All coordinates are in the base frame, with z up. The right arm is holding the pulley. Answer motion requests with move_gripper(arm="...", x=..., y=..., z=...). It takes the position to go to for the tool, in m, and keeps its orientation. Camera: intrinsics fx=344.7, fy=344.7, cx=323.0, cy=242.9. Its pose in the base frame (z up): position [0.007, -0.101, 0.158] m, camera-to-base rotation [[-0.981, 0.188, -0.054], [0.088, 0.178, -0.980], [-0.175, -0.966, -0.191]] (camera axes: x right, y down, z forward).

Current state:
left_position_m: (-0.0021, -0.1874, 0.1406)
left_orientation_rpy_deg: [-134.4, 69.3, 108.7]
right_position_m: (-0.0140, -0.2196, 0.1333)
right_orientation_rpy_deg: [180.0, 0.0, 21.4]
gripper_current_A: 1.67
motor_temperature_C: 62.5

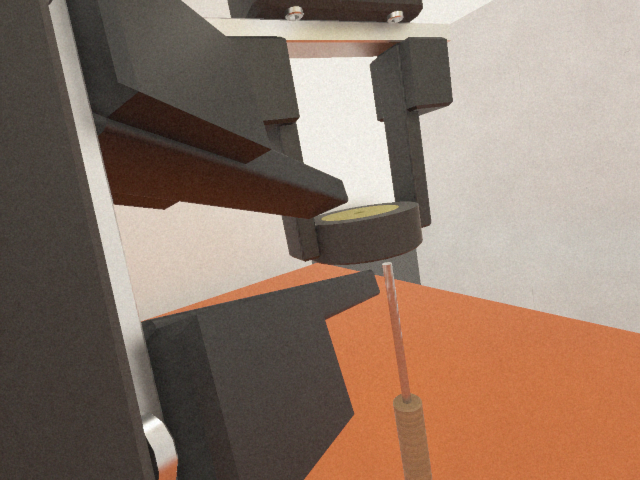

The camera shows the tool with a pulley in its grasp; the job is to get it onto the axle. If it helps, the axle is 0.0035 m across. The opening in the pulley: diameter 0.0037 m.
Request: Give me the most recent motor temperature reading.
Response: 62.5 C
